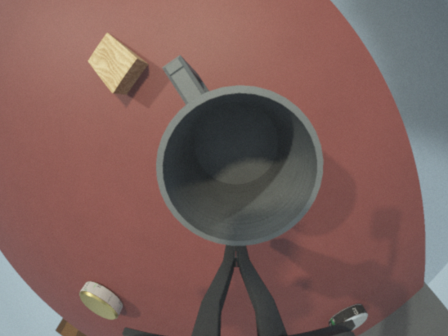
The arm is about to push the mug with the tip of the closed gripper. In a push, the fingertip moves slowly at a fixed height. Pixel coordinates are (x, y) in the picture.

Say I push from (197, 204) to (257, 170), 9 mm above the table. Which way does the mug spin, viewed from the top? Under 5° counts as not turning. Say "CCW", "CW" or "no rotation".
CCW
